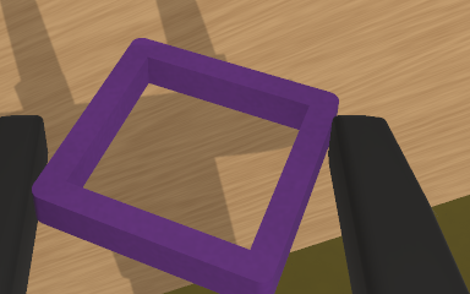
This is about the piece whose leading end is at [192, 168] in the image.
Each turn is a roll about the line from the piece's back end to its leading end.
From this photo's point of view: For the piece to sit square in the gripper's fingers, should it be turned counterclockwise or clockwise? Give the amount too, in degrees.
23° counterclockwise
